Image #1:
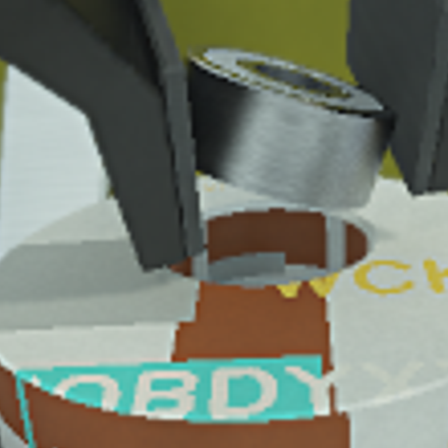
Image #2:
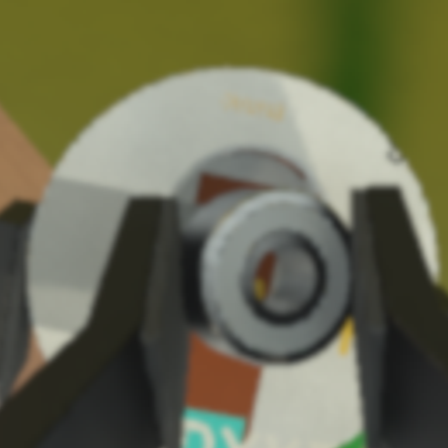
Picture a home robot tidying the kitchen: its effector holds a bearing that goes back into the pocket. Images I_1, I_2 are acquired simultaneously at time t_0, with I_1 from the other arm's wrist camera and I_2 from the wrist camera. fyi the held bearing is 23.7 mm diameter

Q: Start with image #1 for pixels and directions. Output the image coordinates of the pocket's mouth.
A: (265, 238)

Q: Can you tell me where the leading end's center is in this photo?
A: (265, 167)

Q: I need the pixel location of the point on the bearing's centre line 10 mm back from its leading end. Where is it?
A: (293, 81)

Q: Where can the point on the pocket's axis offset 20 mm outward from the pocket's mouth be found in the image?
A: (257, 73)

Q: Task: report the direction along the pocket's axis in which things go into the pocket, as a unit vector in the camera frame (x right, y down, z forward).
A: [0.02, 0.85, 0.53]

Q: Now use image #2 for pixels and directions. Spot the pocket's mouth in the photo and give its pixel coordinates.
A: (249, 229)

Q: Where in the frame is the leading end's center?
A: (251, 273)

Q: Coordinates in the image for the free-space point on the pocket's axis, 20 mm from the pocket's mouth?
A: (263, 235)

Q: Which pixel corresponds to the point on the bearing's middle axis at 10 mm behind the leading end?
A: (283, 278)

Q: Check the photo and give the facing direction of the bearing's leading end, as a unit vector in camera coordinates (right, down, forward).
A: [-0.48, -0.10, 0.87]

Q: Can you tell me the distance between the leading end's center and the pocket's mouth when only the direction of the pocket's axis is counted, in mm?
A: 10.8 mm

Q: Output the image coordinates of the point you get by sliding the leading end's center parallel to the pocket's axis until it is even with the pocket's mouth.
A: (245, 267)

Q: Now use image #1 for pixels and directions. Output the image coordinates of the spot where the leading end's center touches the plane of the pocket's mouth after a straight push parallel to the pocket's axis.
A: (270, 258)

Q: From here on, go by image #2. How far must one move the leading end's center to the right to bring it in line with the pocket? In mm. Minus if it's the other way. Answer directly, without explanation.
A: 0.7

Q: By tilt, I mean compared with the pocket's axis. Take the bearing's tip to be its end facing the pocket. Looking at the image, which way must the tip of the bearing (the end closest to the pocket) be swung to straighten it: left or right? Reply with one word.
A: right

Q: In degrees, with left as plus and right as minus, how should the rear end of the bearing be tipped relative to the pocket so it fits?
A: +20°

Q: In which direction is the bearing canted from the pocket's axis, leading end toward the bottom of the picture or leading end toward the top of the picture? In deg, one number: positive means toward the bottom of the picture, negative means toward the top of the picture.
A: 0

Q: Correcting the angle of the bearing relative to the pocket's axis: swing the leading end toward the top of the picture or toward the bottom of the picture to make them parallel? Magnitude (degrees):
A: 0 degrees

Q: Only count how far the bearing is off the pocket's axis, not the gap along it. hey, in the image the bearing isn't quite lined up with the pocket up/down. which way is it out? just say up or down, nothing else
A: down

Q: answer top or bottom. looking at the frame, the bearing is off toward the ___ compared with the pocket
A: bottom

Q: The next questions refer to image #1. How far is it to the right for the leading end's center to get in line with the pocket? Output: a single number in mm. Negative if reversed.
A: -0.4
